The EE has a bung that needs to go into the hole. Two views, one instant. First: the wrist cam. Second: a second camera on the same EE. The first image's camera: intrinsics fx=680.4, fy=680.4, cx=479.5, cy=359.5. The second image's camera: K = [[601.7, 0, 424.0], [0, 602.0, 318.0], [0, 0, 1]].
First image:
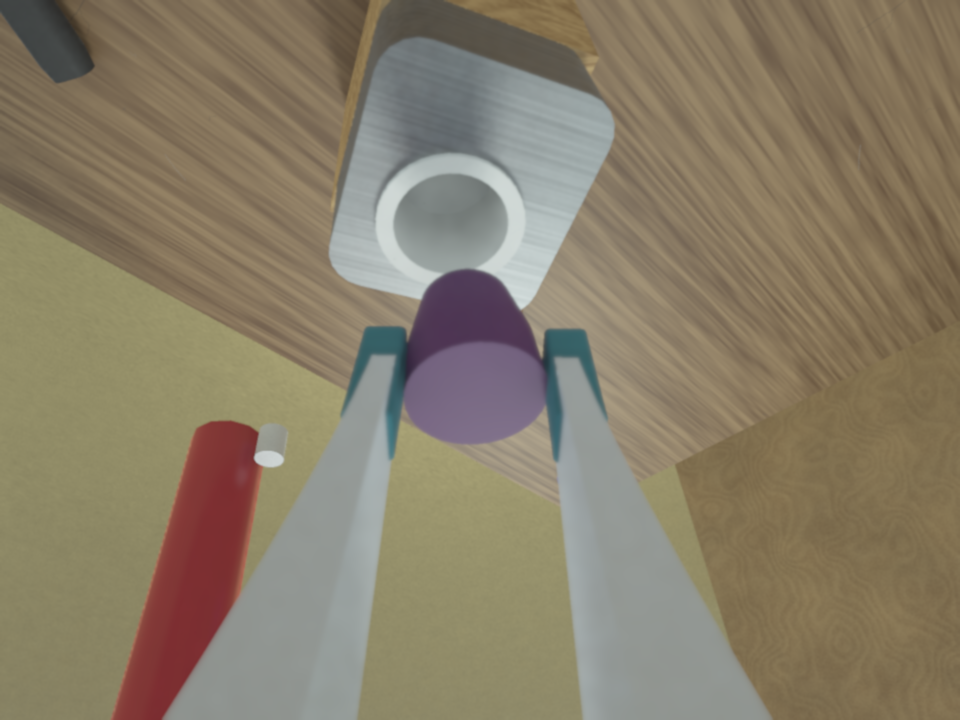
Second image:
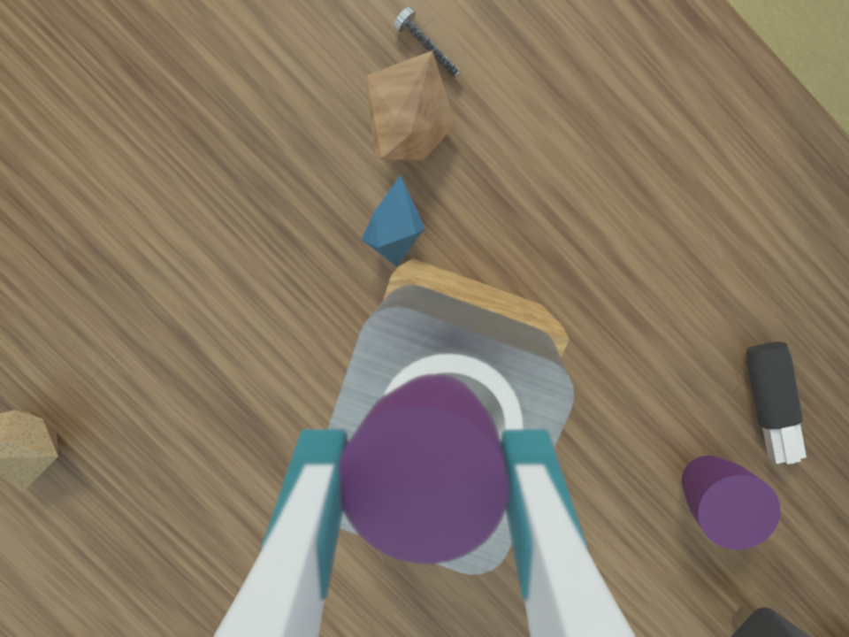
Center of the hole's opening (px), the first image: (451, 226)
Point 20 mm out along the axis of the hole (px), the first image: (456, 273)
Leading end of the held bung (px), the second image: (435, 419)
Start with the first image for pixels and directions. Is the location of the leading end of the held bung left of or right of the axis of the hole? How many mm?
Right, 1.2 mm
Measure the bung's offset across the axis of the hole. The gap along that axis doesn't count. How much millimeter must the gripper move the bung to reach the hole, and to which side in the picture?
1.2 mm to the left
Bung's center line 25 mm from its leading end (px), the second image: (424, 473)
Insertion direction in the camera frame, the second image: [0.10, -0.22, 0.97]
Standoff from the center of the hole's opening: 19.6 mm
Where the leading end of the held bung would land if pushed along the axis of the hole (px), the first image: (460, 258)
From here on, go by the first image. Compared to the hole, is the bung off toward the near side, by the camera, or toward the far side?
Toward the far side, 9.8 mm.
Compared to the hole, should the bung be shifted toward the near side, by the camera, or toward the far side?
Toward the near side, 9.8 mm.
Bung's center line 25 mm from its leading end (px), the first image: (474, 380)
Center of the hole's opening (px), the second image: (449, 425)
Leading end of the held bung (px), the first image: (465, 306)
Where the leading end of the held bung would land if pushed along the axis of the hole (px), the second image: (441, 389)
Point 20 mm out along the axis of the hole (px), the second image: (444, 461)
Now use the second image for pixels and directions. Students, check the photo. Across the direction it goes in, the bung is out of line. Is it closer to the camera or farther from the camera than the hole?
Closer
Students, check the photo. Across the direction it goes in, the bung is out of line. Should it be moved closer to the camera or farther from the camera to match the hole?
Farther
